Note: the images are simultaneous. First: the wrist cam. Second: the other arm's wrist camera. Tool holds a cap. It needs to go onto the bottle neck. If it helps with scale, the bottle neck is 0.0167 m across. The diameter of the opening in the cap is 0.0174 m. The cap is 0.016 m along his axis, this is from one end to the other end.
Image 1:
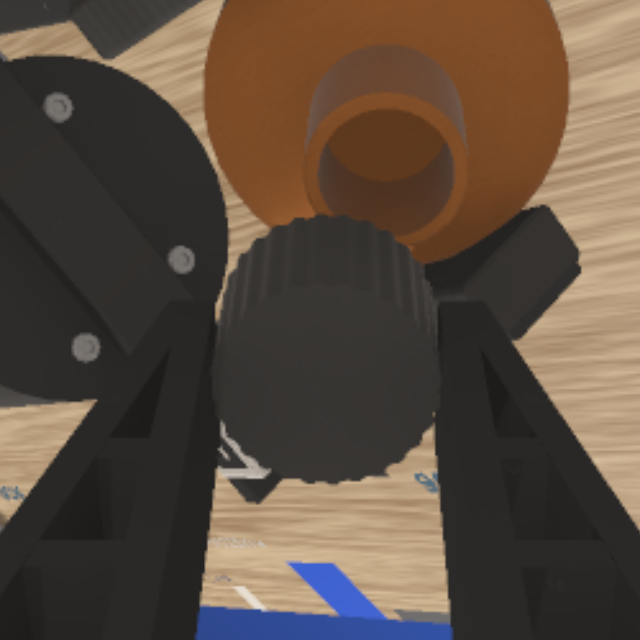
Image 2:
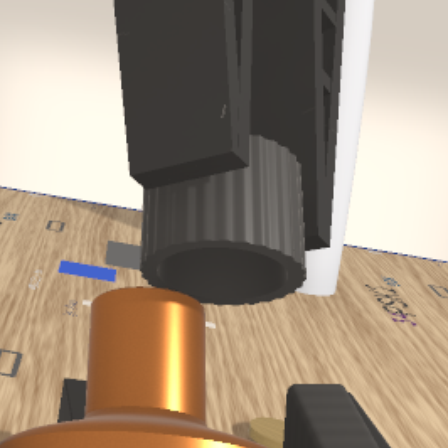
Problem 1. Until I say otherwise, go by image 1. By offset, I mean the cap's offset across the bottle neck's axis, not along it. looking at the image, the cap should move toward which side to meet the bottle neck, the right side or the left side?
the right side
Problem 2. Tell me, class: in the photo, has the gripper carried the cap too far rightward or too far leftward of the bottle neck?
It has carried it too far leftward.
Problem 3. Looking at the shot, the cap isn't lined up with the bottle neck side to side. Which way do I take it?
Right
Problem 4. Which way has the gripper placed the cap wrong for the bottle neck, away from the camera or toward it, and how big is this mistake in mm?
Away from the camera, 15 mm.
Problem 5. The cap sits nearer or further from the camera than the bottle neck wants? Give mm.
Further, 15 mm.
